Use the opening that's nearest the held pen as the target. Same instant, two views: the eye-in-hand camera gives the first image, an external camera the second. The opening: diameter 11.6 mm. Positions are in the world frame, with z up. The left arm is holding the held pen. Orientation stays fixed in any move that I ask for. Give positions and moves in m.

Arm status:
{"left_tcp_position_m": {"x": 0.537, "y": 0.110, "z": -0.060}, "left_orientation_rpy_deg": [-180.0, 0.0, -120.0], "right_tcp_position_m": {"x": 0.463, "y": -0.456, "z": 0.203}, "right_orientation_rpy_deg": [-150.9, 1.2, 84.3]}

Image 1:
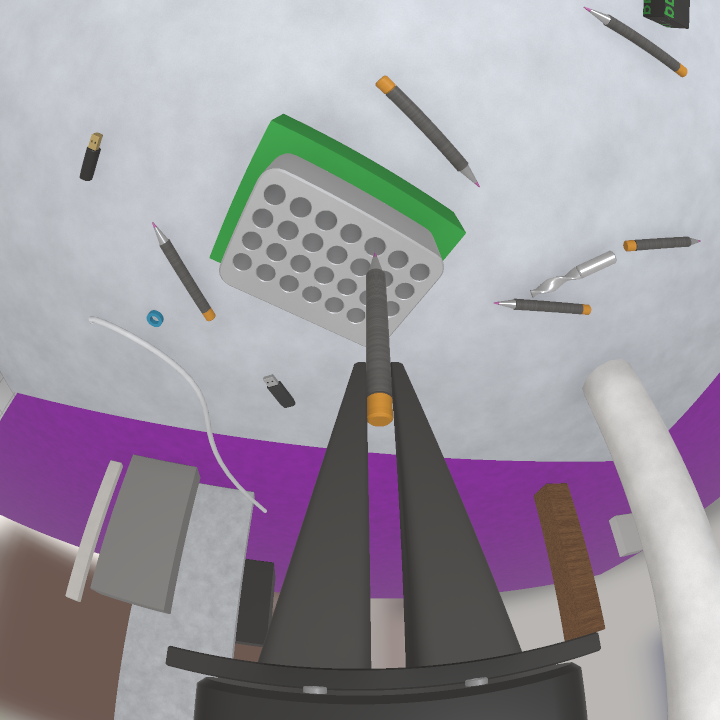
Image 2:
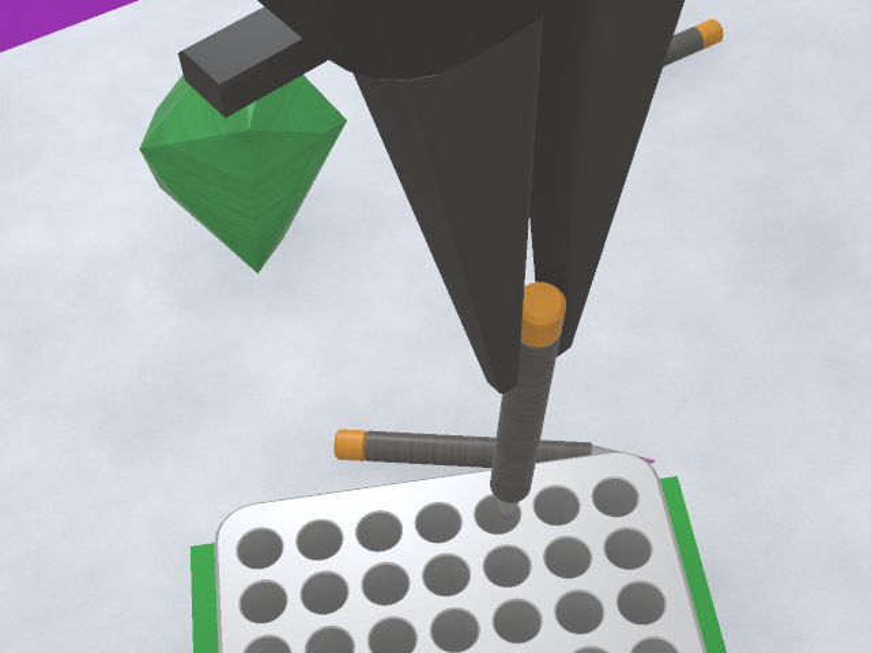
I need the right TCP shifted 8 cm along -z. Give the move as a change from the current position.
{"x": 0.000, "y": 0.000, "z": -0.080}

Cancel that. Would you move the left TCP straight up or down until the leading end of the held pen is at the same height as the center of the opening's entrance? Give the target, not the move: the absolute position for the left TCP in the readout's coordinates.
{"x": 0.537, "y": 0.110, "z": -0.062}
